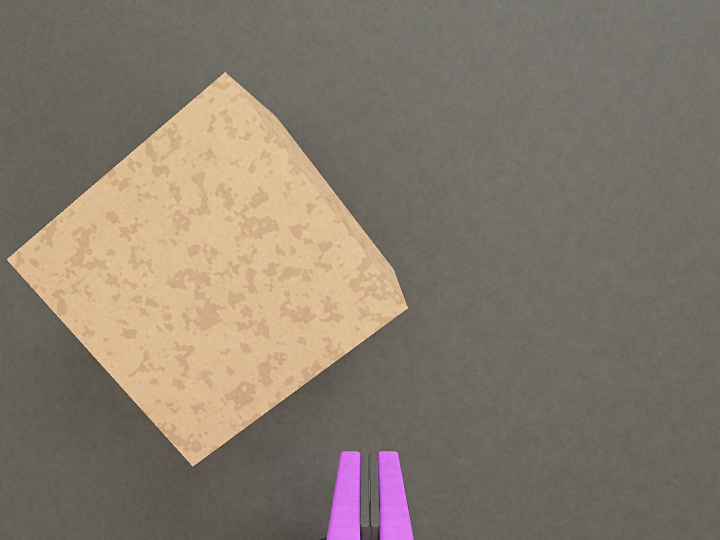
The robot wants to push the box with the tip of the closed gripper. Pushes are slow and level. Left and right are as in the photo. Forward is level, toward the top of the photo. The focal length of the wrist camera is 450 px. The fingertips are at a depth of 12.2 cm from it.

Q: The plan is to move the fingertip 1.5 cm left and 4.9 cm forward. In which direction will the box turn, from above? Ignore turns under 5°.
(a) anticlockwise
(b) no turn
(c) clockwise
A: a

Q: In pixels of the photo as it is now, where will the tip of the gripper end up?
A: (309, 297)

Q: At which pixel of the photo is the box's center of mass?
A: (240, 265)

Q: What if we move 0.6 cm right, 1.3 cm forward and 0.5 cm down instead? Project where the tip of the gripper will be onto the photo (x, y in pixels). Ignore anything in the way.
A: (391, 419)

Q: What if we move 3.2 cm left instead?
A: (251, 474)

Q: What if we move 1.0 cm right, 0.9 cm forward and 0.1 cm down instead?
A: (406, 442)

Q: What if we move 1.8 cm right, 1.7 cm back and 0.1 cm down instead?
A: (433, 529)
